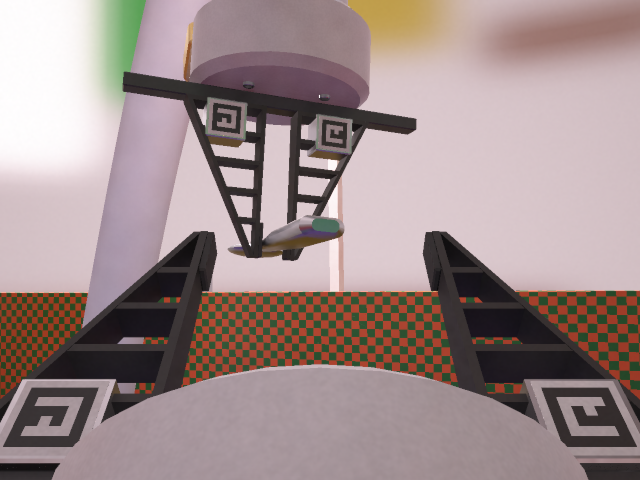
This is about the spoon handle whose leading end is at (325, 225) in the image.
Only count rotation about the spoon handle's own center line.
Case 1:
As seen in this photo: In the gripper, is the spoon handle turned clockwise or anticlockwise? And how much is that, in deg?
Clockwise, 1°
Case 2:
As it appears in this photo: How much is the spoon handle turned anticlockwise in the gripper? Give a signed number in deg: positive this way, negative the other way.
-1
